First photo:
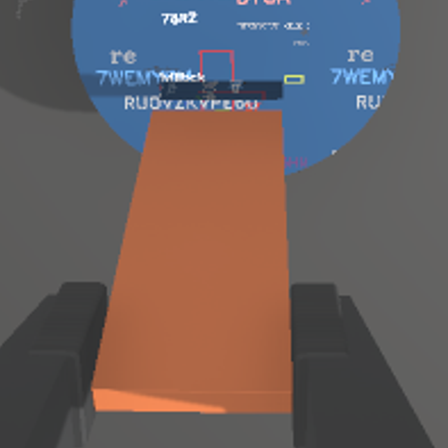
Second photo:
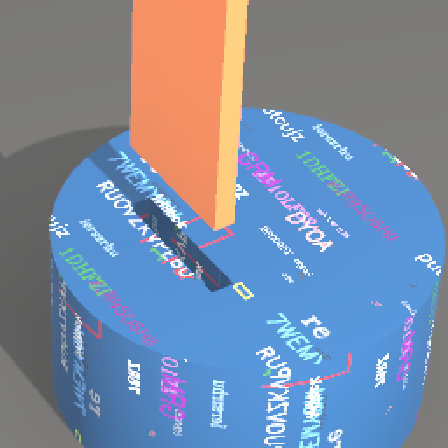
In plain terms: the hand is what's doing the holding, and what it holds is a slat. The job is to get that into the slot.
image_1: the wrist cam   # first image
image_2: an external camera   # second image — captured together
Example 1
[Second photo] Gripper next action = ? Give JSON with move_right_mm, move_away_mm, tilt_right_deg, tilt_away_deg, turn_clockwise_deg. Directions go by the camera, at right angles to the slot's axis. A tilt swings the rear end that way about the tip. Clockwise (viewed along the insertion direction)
{"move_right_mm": 0.2, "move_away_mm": -0.1, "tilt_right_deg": 0, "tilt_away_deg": 0, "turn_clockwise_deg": 0}
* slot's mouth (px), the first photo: [220, 90]
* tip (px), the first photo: [217, 118]
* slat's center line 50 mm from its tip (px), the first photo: [204, 259]
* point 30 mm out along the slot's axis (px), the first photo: [214, 157]
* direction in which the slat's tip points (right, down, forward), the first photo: [0.01, -0.45, 0.89]
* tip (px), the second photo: [181, 184]
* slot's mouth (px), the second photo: [180, 243]
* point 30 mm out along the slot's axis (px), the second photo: [185, 107]
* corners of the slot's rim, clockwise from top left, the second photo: [128, 205], [149, 197], [233, 283], [212, 292]
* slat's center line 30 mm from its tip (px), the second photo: [186, 40]
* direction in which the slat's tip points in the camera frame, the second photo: [-0.02, 0.67, 0.75]
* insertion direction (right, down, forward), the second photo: [-0.02, 0.67, 0.75]
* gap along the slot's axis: 13 mm
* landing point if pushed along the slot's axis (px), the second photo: [178, 243]
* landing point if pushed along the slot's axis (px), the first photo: [219, 90]
